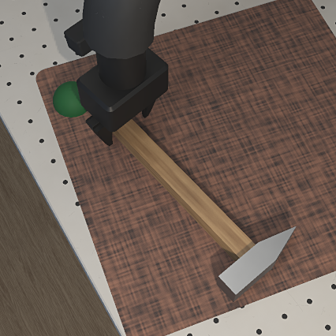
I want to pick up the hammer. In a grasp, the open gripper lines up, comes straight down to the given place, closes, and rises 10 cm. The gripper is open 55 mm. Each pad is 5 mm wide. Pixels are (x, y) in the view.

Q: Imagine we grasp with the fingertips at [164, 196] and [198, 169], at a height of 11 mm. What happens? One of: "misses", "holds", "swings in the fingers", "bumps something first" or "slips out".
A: swings in the fingers
